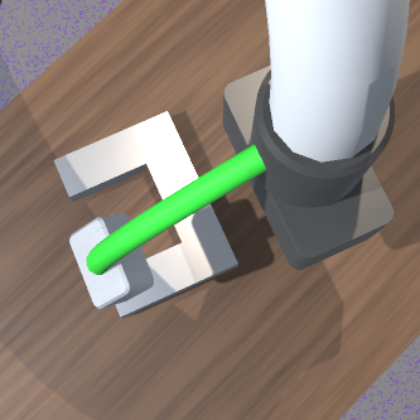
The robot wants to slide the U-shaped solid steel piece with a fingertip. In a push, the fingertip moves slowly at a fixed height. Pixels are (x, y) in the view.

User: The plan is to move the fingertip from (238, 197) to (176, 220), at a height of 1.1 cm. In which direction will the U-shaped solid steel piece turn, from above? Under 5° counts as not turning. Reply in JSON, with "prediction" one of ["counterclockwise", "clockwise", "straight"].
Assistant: {"prediction": "clockwise"}
